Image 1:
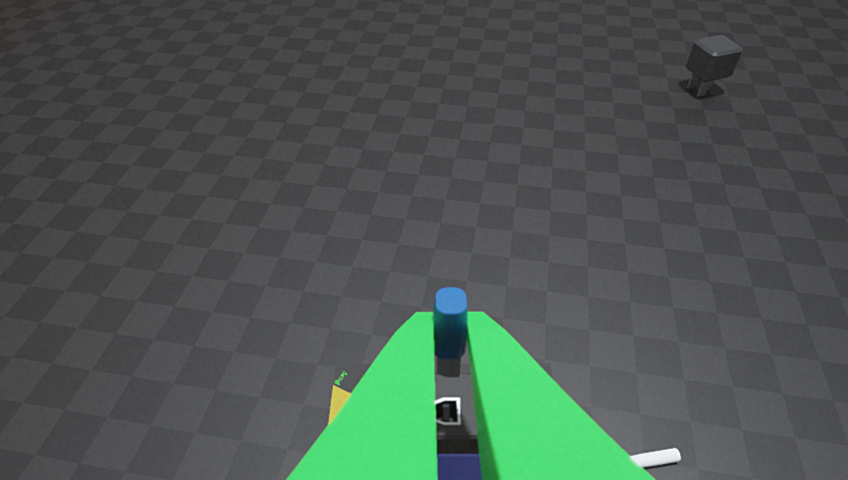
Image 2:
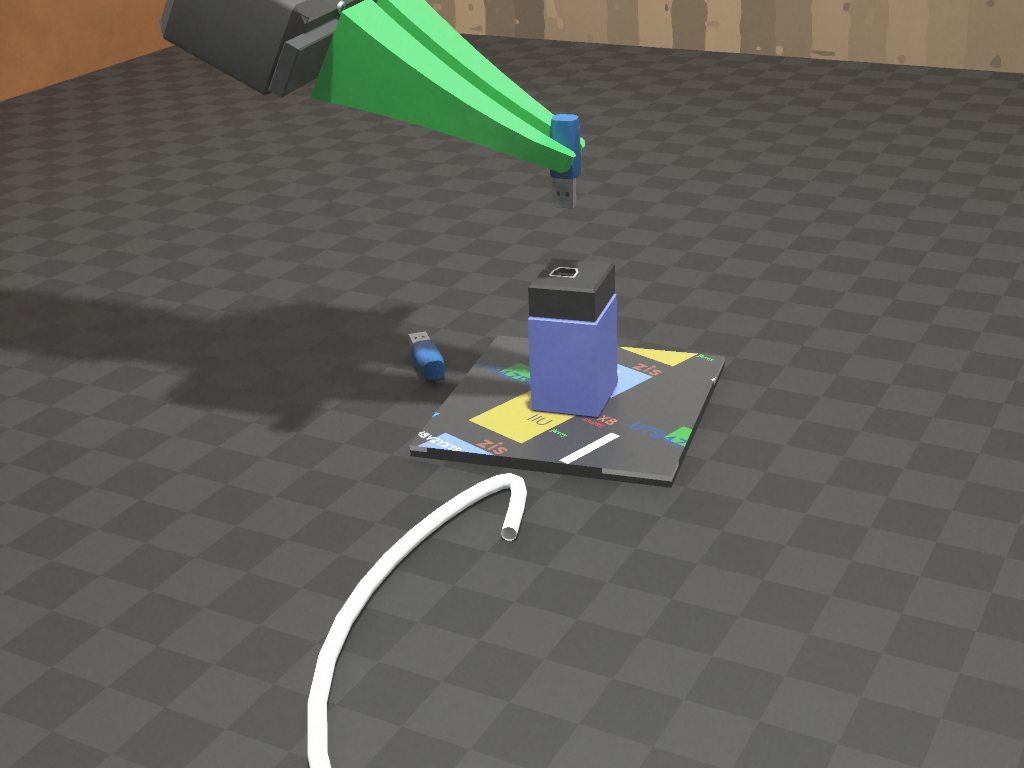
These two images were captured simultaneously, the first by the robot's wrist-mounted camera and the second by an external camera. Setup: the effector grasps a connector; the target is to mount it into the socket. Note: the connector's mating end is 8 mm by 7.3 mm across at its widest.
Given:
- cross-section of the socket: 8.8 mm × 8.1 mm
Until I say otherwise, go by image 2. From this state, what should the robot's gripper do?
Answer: Move the connector 1.1 mm left. Then slide it straight in.
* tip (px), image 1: (447, 367)
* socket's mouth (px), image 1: (446, 411)
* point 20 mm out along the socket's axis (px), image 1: (447, 382)
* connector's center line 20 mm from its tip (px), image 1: (449, 330)
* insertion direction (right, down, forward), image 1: [0.02, 0.69, 0.73]
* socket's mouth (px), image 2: (564, 272)
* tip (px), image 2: (565, 204)
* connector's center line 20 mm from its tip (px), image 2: (565, 154)
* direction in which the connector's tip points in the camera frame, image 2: [0.03, 0.89, 0.45]
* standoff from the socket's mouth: 27.7 mm
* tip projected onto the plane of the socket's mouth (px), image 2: (567, 272)
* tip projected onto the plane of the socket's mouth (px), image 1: (446, 408)
